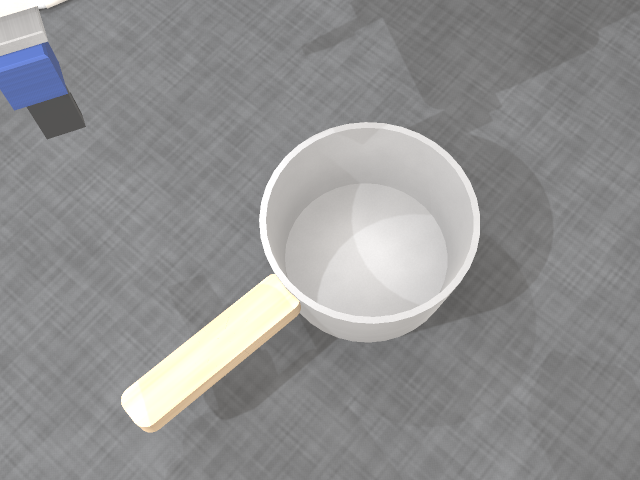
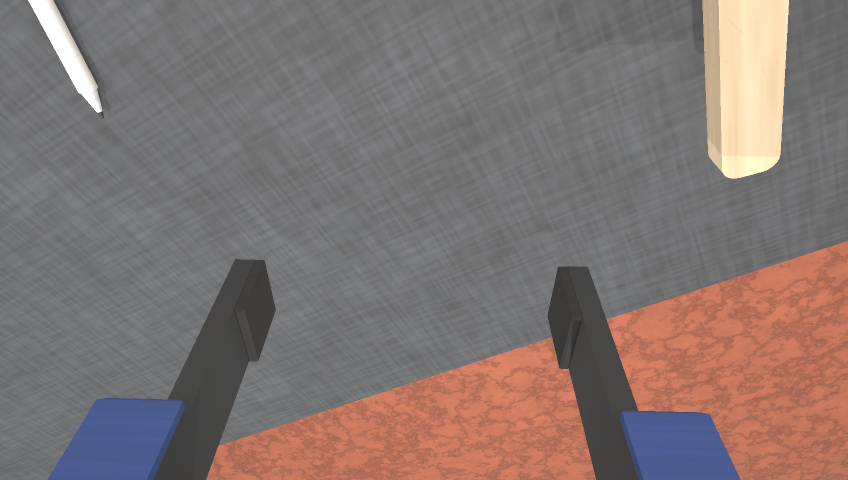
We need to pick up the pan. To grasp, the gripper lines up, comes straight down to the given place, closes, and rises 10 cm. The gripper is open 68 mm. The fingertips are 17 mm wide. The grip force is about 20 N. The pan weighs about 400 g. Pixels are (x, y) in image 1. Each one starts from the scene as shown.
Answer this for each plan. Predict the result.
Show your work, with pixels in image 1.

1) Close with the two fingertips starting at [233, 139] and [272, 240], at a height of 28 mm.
Way in: a finger hits the pan at [259, 222].
Answer: A finger hits the pan on the way in.

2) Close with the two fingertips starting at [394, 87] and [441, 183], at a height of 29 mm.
Way in: a finger hits the pan at [454, 161].
Answer: A finger hits the pan on the way in.

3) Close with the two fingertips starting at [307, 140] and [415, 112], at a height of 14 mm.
Way in: clear.
Between the pads: nothing. They close 12 mm to the side of it.
Answer: The fingers miss it, and close on air.
